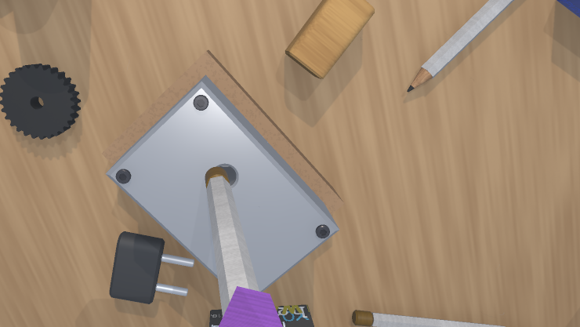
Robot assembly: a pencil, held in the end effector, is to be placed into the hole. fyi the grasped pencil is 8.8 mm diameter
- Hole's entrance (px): (224, 177)
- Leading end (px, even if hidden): (216, 176)
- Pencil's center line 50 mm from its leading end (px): (228, 238)
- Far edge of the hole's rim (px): (224, 188)
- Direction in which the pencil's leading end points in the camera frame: [-0.11, -0.34, 0.93]
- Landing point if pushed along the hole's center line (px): (216, 172)
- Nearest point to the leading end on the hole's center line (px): (224, 181)

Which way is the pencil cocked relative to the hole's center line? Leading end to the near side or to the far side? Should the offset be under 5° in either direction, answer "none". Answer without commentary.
none

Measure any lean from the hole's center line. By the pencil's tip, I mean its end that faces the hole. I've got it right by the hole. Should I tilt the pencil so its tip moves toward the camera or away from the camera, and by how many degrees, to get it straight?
Tip away from the camera, 2°

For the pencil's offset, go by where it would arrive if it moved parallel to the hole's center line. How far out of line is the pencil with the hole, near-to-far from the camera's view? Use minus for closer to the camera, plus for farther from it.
-1.6 mm

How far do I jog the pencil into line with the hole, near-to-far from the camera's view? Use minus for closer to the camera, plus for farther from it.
+1.6 mm

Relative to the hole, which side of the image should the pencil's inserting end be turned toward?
Right
